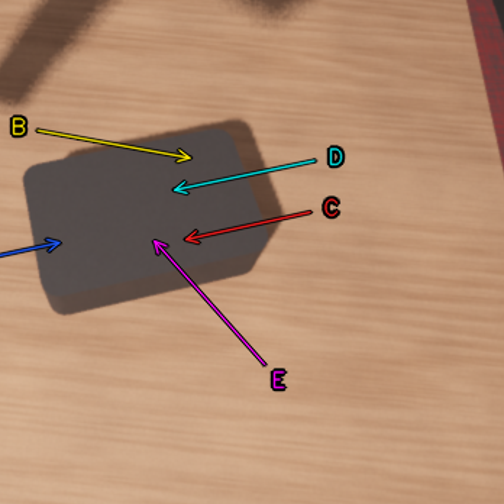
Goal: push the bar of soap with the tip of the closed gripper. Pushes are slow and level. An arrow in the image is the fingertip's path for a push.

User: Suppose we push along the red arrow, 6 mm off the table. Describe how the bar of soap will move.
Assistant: It slides, and turns clockwise by about 20° (seen from above).
